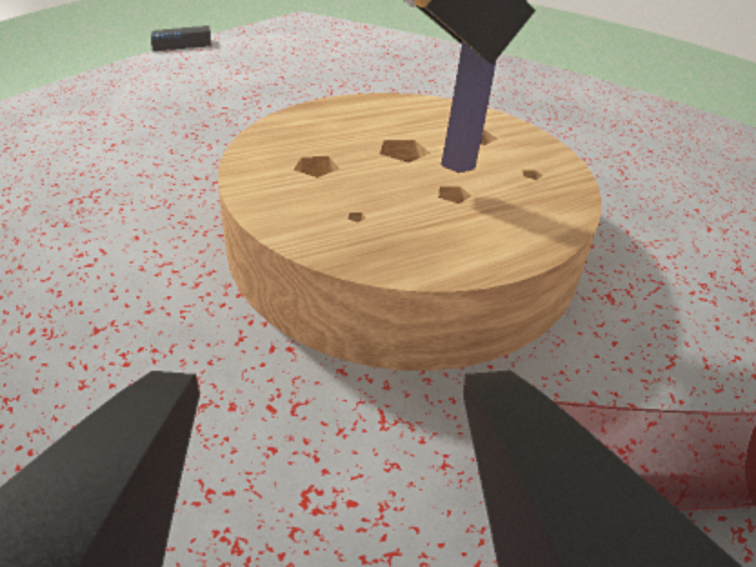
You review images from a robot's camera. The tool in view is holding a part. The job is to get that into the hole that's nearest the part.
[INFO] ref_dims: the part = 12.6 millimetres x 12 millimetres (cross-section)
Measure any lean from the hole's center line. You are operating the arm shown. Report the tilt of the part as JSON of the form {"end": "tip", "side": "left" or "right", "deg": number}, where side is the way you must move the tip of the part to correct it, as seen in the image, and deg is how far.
{"end": "tip", "side": "right", "deg": 3}
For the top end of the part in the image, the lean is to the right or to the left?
right
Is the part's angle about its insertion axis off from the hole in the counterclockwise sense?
No.
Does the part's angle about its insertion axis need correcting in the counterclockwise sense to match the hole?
Yes.
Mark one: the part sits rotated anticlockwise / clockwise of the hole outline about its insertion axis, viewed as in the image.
clockwise
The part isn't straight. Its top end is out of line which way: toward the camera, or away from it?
away
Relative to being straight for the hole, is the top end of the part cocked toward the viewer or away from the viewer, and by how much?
Away from the viewer, 6°
